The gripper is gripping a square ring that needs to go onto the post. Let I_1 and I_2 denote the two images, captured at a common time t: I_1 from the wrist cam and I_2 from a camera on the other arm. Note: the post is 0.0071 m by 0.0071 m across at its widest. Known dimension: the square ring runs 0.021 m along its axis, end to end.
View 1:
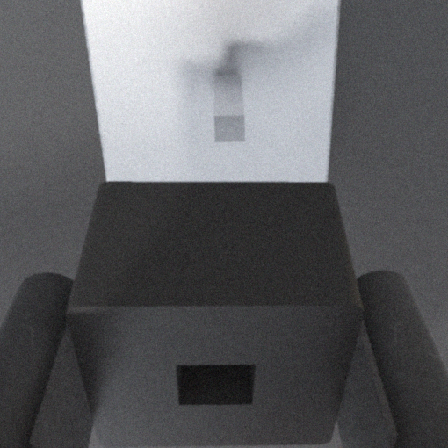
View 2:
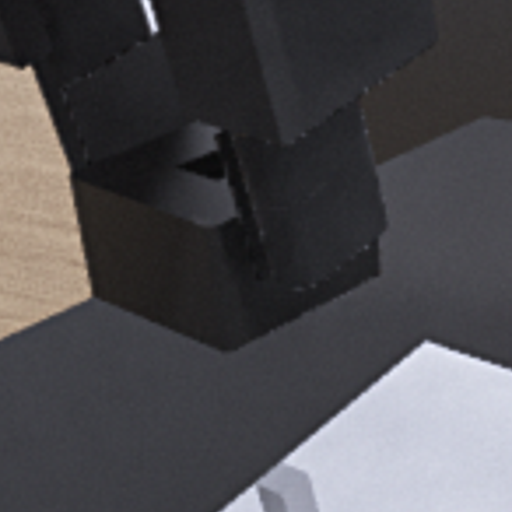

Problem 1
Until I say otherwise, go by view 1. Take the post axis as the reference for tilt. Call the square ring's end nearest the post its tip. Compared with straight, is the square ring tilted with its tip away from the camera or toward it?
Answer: It's tilted with its tip toward the camera.

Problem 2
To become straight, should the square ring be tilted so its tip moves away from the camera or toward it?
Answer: It should be tilted so its tip moves away from the camera.

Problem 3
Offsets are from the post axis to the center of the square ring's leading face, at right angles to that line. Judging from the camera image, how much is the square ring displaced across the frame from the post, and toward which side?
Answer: 2.9 mm toward the left

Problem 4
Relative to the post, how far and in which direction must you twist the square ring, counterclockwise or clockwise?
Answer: Twist it 2° counterclockwise.
